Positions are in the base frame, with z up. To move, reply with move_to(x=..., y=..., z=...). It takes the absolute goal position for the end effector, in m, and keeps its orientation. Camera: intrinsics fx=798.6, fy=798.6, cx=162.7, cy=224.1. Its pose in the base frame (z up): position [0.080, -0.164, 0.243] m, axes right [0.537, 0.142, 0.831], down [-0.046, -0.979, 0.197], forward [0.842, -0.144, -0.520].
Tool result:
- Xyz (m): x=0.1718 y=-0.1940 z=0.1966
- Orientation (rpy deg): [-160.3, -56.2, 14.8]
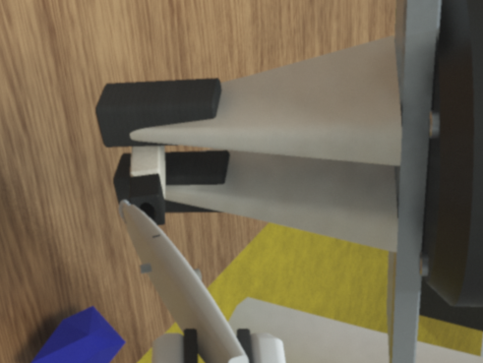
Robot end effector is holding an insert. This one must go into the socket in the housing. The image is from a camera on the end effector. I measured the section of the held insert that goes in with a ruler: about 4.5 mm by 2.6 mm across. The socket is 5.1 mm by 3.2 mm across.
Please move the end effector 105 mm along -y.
move_to(x=0.1718, y=-0.2990, z=0.1966)
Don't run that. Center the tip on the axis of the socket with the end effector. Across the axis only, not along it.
move_to(x=0.1749, y=-0.1946, z=0.2000)
